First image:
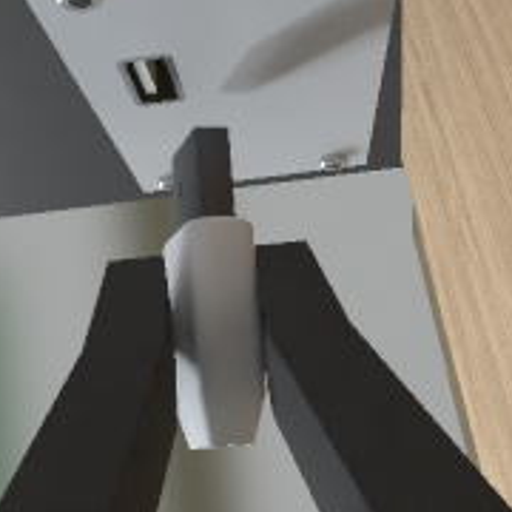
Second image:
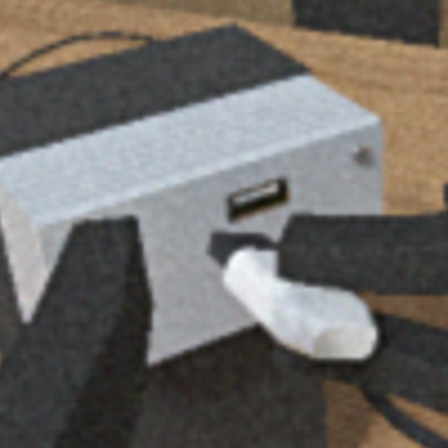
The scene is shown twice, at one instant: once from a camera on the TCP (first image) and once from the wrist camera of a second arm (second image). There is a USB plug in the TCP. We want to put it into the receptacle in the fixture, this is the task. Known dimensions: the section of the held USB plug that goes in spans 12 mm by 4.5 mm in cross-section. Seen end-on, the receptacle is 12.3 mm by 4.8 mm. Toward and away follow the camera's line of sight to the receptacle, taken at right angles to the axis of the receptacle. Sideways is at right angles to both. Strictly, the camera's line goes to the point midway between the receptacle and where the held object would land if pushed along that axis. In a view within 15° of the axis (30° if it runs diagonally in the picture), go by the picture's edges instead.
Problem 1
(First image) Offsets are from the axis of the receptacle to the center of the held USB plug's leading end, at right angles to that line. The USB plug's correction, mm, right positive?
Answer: -5.0 mm
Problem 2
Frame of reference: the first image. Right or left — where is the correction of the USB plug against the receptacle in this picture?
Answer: Left
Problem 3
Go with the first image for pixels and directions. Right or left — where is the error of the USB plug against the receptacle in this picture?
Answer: Right
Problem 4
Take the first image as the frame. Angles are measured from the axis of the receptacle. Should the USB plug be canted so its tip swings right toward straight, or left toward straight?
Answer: Left
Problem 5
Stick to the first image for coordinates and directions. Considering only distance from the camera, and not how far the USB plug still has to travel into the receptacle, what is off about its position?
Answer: It is too far from the camera
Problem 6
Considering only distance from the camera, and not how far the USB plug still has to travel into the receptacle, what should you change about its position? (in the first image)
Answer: Move it closer to the camera
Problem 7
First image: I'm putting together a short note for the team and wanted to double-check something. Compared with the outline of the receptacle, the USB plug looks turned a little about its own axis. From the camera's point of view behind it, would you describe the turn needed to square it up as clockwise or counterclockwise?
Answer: Counterclockwise
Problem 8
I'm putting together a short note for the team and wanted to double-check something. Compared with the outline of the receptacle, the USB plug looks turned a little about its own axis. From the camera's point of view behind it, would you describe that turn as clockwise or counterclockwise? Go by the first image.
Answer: Clockwise
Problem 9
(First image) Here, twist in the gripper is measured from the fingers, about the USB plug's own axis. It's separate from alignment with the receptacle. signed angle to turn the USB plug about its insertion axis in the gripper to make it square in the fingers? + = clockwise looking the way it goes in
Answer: -17°
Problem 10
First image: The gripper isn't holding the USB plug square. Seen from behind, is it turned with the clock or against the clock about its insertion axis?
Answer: It's turned with the clock.
